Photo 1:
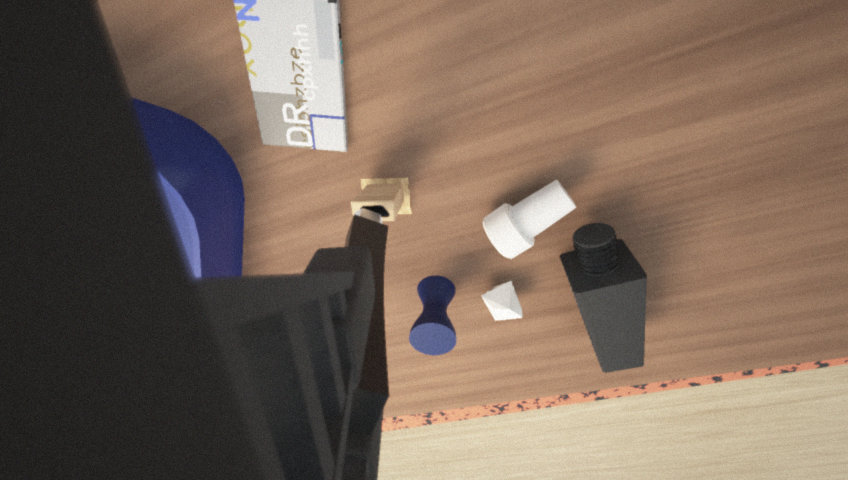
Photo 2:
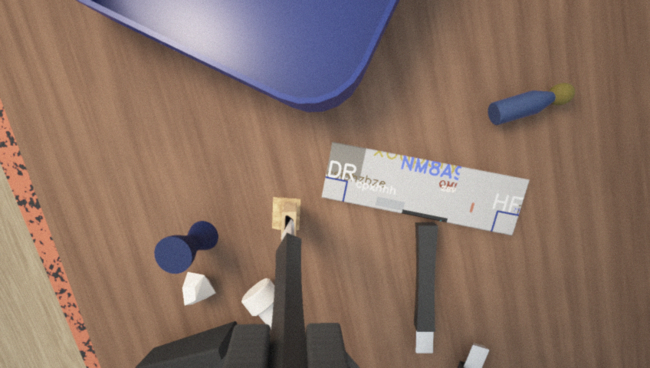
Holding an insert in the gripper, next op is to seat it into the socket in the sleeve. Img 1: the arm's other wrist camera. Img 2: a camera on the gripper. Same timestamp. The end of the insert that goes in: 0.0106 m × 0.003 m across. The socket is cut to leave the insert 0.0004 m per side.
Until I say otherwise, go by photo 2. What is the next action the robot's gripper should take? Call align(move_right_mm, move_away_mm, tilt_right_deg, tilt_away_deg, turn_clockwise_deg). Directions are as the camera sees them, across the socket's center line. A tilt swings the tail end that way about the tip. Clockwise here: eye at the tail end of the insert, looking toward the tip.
align(0.0, 0.3, -1, -11, -25)
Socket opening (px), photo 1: (372, 211)
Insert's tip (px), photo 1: (369, 214)
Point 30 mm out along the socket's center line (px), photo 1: (349, 245)
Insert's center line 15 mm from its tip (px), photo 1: (367, 229)
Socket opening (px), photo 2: (289, 226)
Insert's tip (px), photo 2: (288, 227)
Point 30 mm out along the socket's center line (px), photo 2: (287, 247)
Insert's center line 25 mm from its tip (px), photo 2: (288, 255)
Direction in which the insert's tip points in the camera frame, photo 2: [-0.12, -0.33, 0.94]
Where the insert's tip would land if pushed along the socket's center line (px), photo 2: (289, 225)
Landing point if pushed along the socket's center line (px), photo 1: (372, 211)
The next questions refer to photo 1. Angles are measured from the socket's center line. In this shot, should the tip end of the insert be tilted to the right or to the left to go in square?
It should be tilted to the right.
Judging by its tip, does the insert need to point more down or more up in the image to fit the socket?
up
